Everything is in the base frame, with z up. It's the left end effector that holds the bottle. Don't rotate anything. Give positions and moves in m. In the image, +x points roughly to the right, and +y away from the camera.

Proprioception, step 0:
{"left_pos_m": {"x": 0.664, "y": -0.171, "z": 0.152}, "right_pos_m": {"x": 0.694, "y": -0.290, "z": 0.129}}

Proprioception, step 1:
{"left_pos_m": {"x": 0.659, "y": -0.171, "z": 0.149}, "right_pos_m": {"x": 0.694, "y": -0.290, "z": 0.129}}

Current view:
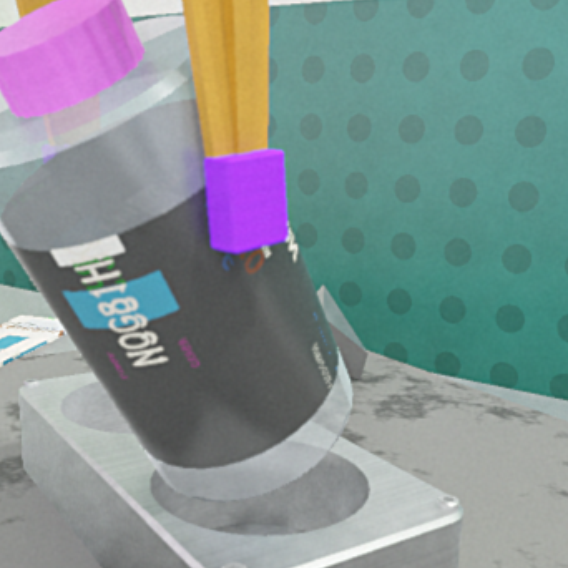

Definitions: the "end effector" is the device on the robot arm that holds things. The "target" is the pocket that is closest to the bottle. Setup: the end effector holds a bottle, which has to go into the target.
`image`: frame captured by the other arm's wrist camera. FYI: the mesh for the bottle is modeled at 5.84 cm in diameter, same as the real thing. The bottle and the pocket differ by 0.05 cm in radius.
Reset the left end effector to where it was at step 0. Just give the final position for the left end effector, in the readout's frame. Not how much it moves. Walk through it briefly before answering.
Now at {"x": 0.659, "y": -0.171, "z": 0.149}
Move by {"x": 0.005, "y": 0.000, "z": 0.003}
x: 0.659 + 0.005 = 0.664
y: -0.171 + 0.000 = -0.171
z: 0.149 + 0.003 = 0.152
Answer: {"x": 0.664, "y": -0.171, "z": 0.152}
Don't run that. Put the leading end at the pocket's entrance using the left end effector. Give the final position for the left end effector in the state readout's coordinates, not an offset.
{"x": 0.662, "y": -0.179, "z": 0.135}
